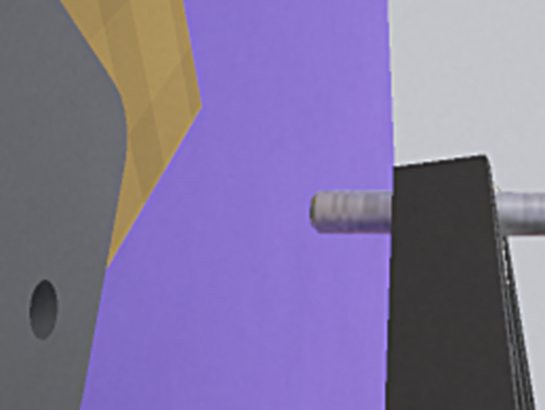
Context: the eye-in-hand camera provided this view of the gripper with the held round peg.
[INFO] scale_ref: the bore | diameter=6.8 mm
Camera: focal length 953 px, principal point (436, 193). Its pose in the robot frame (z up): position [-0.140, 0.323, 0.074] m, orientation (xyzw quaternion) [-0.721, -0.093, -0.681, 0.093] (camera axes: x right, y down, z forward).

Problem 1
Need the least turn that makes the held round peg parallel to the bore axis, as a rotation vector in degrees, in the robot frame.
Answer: [-1, 1, 0]
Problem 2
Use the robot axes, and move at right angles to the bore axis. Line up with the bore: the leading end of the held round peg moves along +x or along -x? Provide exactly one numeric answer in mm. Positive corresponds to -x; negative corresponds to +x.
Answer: 0.6
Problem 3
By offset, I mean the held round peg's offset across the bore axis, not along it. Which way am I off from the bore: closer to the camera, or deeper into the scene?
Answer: Deeper into the scene.
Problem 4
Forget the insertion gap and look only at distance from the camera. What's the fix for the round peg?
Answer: Move it toward the camera.
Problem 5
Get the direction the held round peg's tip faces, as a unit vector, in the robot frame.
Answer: [0.02, 0.02, -1.00]
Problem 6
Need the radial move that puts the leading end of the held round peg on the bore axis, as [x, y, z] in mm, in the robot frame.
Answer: [-0.6, -11.5, 0.0]
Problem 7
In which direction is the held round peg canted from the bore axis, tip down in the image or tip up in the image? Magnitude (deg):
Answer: 1 degree up
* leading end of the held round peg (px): (312, 211)
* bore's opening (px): (44, 309)
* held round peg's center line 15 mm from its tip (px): (441, 213)
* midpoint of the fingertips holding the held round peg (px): (449, 181)
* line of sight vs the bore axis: 65 degrees
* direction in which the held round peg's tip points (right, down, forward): [-1.00, -0.01, 0.08]
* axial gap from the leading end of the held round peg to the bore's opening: 30.3 mm
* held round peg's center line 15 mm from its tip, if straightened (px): (442, 211)
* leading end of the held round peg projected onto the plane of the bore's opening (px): (57, 213)
